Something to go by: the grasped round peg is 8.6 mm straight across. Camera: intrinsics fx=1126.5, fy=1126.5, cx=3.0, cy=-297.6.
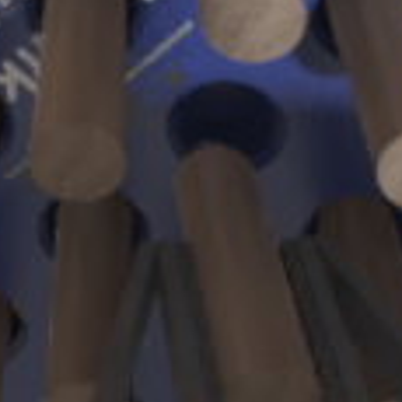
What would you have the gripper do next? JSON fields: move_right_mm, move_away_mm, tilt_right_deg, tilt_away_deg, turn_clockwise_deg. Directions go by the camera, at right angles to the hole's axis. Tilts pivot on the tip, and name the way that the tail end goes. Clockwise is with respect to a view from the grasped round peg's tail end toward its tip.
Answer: {"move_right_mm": 2.5, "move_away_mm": -1.9, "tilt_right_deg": -6, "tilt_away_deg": -1, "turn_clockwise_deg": 0}
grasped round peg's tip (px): (205, 146)
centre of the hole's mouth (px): (225, 129)
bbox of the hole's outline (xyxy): [175, 87, 277, 170]
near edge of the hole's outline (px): (221, 86)
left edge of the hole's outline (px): (174, 132)
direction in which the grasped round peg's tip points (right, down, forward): [-0.01, -0.32, 0.95]
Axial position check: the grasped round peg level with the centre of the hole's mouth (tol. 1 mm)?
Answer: yes
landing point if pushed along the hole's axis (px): (205, 144)
